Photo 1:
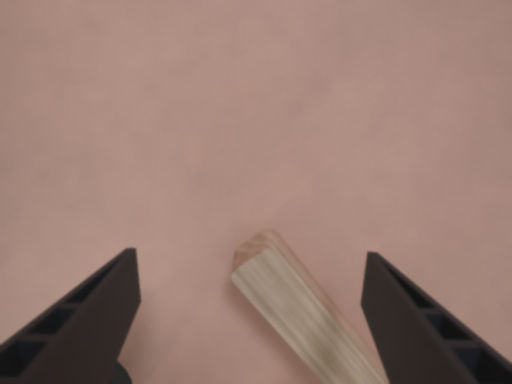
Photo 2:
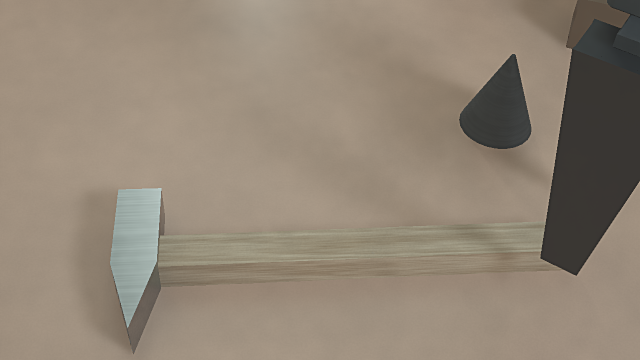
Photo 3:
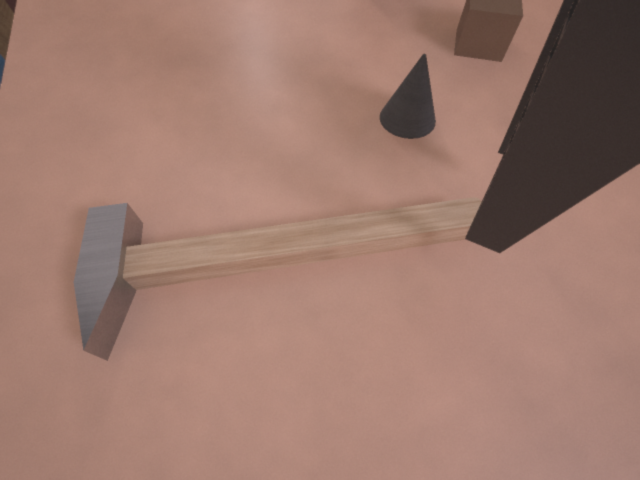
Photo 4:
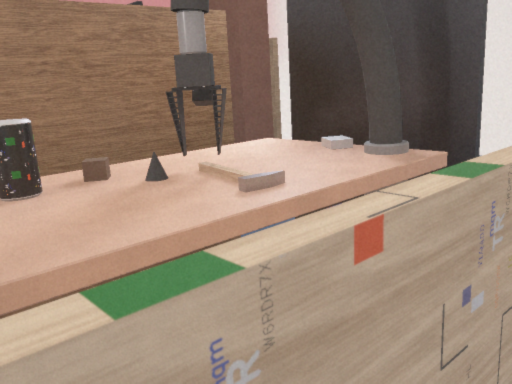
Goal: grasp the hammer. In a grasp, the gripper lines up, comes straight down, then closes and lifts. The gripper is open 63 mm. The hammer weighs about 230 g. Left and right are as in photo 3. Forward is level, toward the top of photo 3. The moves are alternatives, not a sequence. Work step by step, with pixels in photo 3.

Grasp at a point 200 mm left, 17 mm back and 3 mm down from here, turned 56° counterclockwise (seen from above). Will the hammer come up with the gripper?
Open fingertips: [101, 184] and [126, 276]
Their height above the table: 26 mm
Way in: clear.
Between the pads: nothing. They close 6 mm short of it.
Answer: No

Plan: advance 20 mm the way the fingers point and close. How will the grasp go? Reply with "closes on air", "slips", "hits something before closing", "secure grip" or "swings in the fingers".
Open fingertips: [468, 261] and [497, 181]
Their height above the table: 9 mm
Way in: clear.
The fingers overlap it by 7 mm from their tips.
They meet a corner or a slope.
That's too steep for friction to hold.
Answer: slips
